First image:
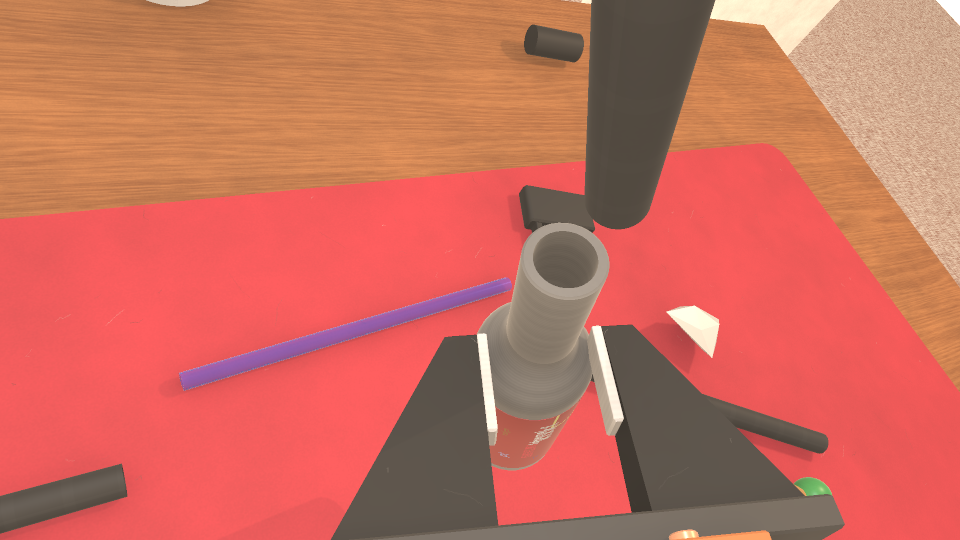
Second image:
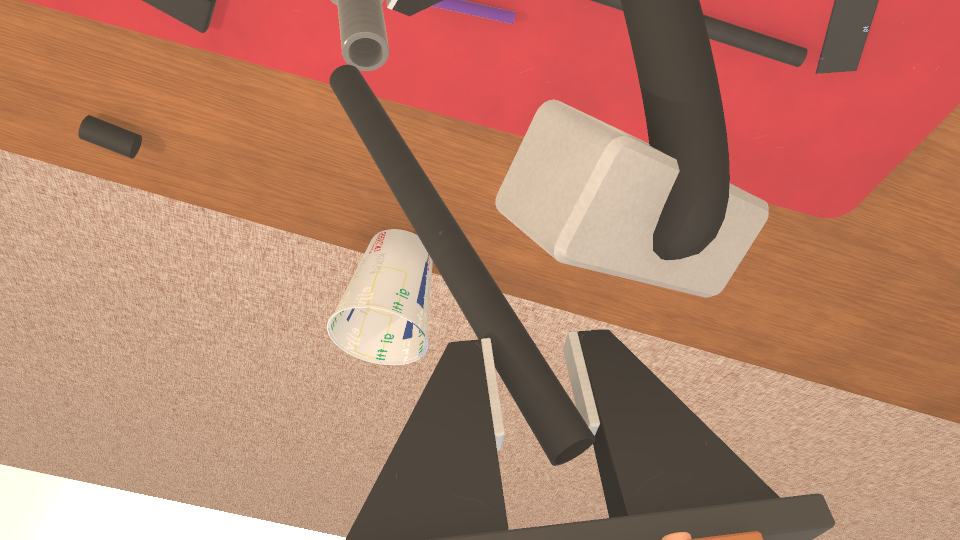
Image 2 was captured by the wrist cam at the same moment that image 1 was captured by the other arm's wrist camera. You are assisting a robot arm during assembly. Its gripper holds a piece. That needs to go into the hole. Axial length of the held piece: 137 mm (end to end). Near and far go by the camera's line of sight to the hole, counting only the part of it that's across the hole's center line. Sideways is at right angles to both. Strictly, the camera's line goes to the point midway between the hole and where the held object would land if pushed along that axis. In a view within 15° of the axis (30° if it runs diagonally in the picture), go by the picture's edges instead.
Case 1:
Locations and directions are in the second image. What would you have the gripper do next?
Swing the piece's rear end 16° left and 5° farther from the camera, pivoting on its leading end. Move the piece 7.4 mm right. Then push it straight in.
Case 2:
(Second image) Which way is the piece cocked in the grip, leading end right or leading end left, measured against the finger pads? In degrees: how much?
left, 20°
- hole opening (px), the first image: x=565, y=258
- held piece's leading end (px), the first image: x=617, y=198
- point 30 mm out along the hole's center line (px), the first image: x=603, y=144
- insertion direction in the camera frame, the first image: [-0.06, 0.47, 0.88]
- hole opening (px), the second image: x=365, y=52
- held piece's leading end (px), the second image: x=345, y=79
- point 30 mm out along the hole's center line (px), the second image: x=374, y=115
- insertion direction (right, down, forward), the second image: [-0.19, -0.83, 0.52]
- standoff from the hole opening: 12.9 mm
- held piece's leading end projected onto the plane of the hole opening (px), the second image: x=342, y=53
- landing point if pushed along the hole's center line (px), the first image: x=600, y=241
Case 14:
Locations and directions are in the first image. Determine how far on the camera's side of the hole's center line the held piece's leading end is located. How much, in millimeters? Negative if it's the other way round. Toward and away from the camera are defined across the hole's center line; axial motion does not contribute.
-5.9
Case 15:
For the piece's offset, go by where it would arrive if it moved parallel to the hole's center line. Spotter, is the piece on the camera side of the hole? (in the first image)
No
